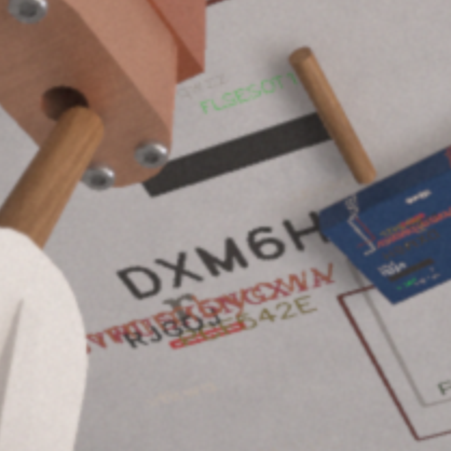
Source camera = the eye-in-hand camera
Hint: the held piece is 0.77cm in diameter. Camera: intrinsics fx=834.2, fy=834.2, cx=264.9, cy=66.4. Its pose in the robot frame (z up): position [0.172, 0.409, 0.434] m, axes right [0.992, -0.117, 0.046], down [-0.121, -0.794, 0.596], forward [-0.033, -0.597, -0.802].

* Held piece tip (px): (80, 128)
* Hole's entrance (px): (64, 104)
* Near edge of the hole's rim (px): (68, 86)
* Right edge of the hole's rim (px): (88, 109)
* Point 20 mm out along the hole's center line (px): (44, 192)
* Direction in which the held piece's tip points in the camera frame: [0.05, -0.37, 0.93]
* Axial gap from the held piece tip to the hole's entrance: 1.2 mm
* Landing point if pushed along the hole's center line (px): (81, 123)
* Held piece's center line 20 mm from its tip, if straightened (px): (63, 217)

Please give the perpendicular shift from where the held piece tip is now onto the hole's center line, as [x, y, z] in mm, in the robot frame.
[-1.8, 4.3, 0.0]

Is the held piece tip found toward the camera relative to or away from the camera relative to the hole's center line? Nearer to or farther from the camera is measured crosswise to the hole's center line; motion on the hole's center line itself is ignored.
Away

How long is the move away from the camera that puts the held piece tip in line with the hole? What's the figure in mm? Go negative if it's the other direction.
-3.2

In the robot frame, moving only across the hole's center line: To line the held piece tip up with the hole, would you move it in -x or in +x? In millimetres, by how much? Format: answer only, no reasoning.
1.8 mm -x

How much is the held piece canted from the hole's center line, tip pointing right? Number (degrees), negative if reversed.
10

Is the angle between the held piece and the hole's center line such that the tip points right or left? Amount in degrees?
10° right

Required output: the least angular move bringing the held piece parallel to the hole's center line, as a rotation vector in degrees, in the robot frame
[16, 4, 0]

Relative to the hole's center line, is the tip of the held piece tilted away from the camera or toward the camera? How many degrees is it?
13° away

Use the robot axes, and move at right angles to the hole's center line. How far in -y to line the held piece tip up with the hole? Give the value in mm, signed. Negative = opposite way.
-4.3

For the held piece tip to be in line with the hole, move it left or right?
Left

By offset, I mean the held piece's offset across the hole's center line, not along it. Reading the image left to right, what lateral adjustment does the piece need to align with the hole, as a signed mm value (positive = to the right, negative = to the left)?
-3.4 mm
